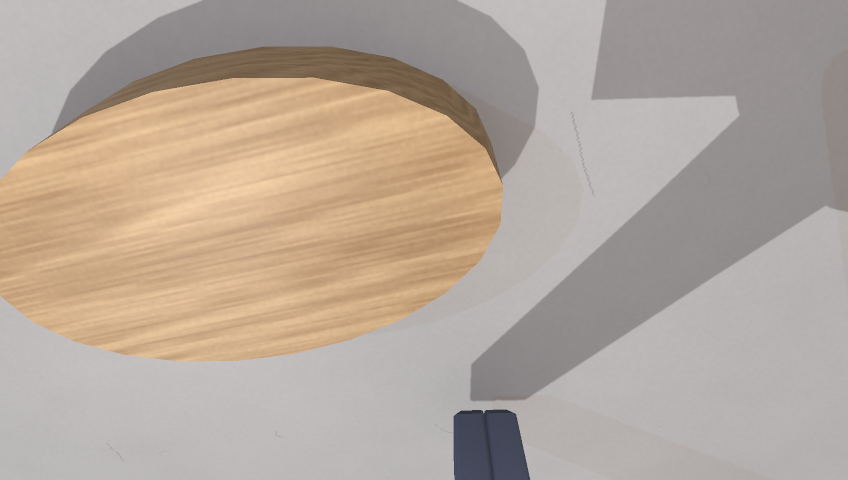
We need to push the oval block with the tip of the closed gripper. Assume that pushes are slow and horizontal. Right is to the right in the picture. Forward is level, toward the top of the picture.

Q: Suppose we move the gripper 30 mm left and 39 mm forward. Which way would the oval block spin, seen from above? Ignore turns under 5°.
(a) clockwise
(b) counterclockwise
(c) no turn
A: c
